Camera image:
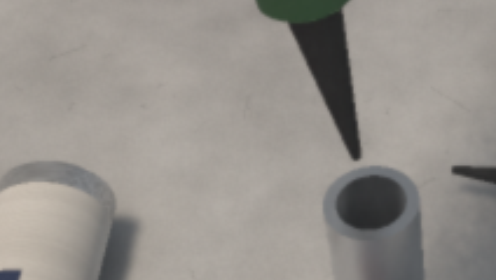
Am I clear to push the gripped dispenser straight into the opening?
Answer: Not yet. Tilt the gripped dispenser's rear end 7° right and 5° to the near side, pivoting on its bottom. Shift the gripped dispenser 2 mm right and 4 mm to the near side. Then slide it straight in.
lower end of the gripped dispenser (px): [356, 156]
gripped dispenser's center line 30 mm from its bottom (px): [325, 50]
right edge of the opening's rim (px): [406, 197]
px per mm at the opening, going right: 4.6
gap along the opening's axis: 10 mm
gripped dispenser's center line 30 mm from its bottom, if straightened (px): [344, 55]
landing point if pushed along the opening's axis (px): [360, 187]
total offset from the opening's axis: 5 mm
